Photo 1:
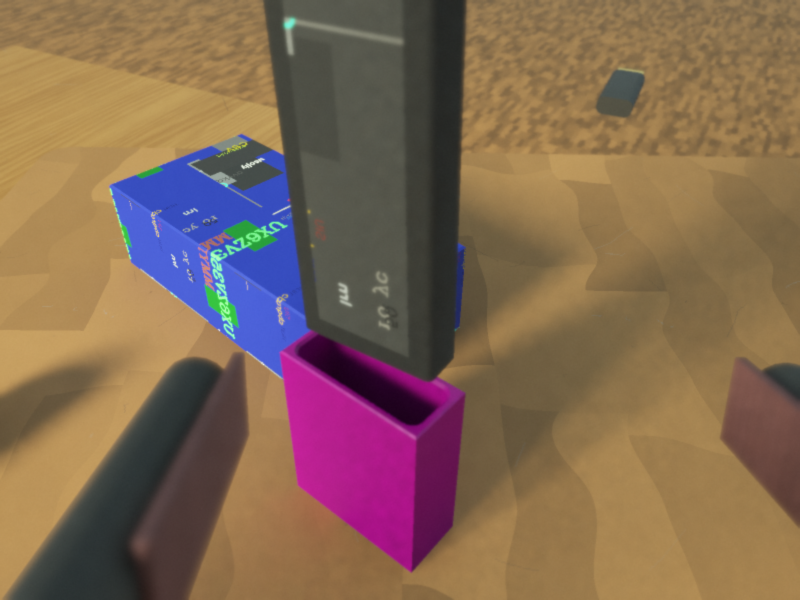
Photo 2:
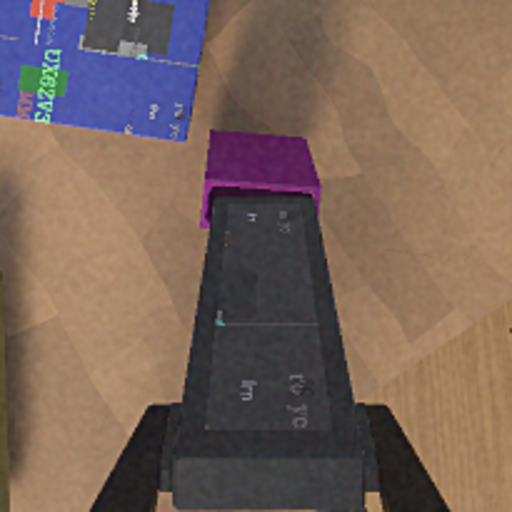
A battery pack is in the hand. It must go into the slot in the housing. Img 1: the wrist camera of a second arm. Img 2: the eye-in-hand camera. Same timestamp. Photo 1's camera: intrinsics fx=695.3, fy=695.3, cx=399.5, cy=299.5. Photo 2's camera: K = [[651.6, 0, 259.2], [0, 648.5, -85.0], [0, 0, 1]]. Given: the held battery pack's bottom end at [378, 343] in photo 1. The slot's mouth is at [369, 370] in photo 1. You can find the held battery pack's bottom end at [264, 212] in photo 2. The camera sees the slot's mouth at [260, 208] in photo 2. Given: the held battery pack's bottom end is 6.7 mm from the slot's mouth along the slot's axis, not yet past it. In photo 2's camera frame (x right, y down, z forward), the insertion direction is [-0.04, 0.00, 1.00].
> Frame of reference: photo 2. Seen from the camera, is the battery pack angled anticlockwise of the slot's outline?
Yes
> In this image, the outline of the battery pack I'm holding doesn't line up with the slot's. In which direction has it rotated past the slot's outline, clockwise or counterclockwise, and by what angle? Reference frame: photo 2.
Counterclockwise, 5.5°.
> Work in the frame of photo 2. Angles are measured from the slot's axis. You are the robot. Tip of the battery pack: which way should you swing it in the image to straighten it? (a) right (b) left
b
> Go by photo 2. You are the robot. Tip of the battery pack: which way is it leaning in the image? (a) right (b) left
a
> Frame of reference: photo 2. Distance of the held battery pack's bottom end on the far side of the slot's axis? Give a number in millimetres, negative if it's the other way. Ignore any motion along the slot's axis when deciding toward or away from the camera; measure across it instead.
-1.8
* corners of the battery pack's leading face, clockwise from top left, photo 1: [308, 328], [333, 307], [451, 358], [429, 383]
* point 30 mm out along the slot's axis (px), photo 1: [366, 251]
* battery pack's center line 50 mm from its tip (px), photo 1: [365, 104]
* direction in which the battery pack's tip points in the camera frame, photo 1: [0.02, 0.79, 0.61]
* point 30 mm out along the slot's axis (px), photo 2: [265, 258]
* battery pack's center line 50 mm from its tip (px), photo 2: [266, 311]
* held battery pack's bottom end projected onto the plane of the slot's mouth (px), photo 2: [263, 202]
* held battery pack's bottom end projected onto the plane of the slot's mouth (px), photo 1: [378, 366]
